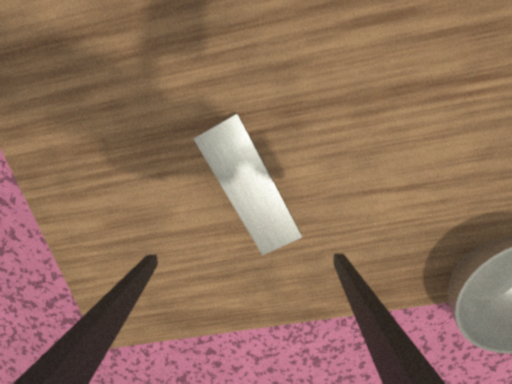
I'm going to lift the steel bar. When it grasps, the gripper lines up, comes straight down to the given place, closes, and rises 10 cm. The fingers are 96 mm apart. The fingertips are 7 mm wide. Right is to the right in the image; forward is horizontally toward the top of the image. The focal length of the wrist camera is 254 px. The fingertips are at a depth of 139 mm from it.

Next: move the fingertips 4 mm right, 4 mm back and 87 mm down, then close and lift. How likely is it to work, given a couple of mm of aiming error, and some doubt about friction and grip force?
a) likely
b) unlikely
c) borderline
b

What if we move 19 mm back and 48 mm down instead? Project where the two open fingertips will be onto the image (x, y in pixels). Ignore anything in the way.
(185, 245) and (313, 244)

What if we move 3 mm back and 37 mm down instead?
(178, 232) and (318, 231)
